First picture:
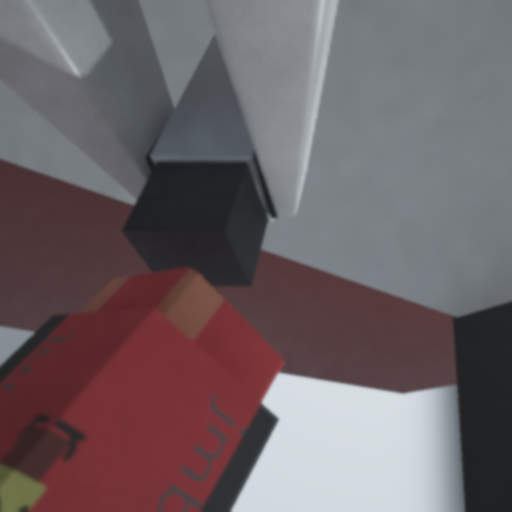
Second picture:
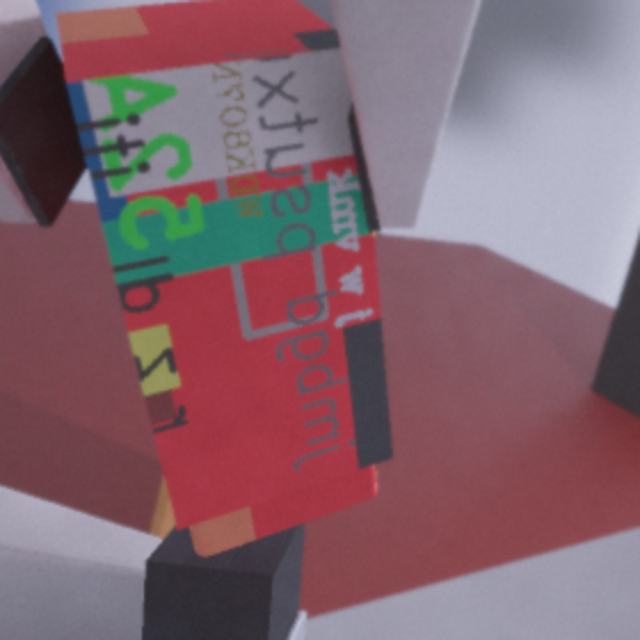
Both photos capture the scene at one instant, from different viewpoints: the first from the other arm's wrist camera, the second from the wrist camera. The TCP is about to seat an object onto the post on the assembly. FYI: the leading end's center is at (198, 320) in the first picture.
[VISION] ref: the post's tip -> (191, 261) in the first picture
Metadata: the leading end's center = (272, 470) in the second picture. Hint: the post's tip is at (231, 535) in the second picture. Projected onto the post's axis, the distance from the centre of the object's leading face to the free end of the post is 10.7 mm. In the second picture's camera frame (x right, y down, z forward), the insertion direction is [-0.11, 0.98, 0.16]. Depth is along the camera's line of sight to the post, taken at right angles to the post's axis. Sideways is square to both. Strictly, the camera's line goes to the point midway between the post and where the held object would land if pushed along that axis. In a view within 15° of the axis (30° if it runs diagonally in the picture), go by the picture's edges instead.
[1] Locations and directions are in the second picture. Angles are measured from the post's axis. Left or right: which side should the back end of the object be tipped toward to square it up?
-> Right
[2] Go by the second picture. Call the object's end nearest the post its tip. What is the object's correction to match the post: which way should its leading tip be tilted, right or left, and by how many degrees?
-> Left, 11 degrees
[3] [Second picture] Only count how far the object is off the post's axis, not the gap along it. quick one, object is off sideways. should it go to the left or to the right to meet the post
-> to the left
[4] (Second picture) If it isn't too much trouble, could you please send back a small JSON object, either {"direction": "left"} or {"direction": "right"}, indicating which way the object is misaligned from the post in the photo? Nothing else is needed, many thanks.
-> {"direction": "right"}
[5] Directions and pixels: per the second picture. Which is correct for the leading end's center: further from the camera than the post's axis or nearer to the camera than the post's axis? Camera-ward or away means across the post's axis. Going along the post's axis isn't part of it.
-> further
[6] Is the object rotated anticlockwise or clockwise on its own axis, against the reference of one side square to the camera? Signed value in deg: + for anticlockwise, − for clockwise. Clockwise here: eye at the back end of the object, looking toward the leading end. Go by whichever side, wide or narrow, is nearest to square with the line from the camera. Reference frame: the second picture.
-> 7
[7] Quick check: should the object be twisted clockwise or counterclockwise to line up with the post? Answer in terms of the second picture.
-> clockwise
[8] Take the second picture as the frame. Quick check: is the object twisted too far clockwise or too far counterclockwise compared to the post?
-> counterclockwise
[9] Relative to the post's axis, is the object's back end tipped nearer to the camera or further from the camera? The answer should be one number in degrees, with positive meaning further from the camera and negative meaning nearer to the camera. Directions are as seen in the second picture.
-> -16
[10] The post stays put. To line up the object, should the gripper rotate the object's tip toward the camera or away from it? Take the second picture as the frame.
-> Rotate the tip 16° toward the camera.
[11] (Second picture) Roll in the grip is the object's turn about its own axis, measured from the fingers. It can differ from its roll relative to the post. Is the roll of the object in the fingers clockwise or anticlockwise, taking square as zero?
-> anticlockwise
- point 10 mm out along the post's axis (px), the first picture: (175, 304)
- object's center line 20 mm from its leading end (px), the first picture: (125, 416)
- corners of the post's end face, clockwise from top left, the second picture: (195, 500), (306, 513), (273, 575), (145, 560)
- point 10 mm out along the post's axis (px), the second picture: (235, 478)
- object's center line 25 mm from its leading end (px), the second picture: (250, 345)
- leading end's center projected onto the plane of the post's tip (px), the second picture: (267, 530)
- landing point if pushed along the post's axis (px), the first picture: (213, 274)
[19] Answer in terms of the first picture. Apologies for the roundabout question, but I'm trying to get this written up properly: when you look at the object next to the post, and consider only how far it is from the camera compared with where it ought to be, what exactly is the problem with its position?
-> It's too far from the camera
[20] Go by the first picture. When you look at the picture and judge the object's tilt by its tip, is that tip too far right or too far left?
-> The tip is too far right.
